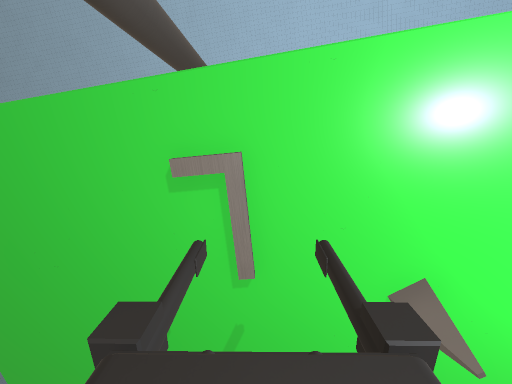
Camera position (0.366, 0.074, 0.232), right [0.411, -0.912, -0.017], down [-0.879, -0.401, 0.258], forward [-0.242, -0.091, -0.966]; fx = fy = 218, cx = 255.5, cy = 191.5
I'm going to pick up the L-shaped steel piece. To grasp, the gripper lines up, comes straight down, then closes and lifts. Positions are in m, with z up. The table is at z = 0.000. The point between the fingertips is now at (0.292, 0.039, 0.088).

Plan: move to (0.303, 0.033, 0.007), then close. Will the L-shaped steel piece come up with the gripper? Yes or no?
No
